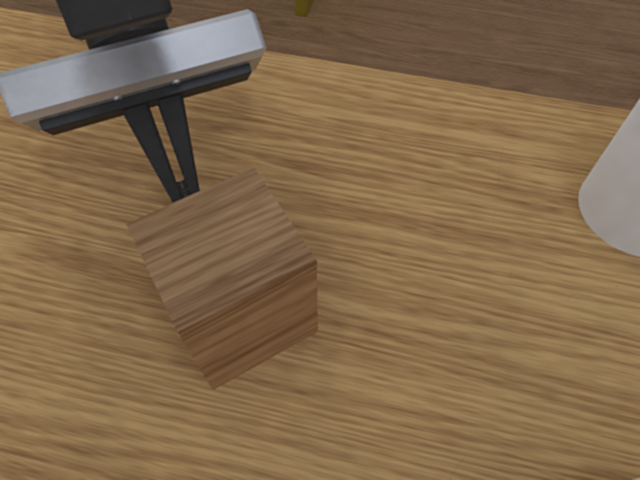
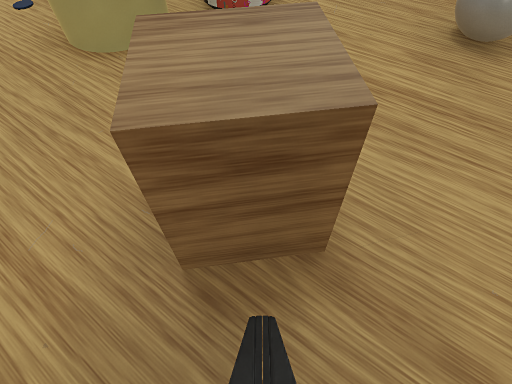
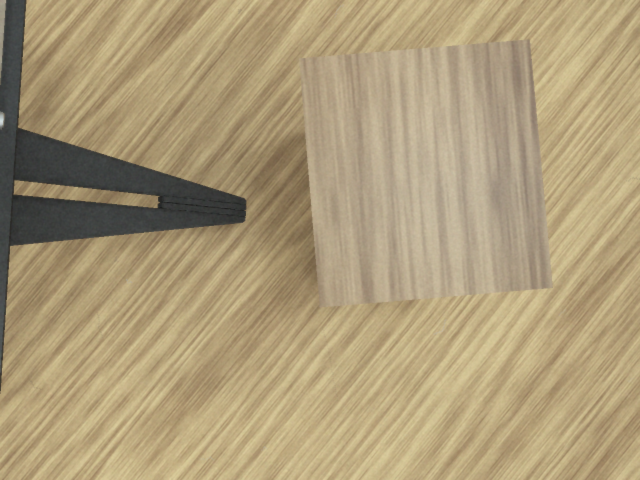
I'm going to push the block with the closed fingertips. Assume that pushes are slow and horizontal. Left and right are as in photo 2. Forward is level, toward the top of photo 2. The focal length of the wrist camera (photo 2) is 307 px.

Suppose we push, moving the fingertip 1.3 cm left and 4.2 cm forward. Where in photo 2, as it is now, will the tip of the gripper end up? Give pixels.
(232, 227)

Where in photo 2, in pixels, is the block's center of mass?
(243, 149)

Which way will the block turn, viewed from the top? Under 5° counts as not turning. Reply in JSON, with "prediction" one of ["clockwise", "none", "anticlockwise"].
{"prediction": "clockwise"}

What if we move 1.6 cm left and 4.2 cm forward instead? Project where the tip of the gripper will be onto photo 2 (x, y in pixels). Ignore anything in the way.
(226, 228)
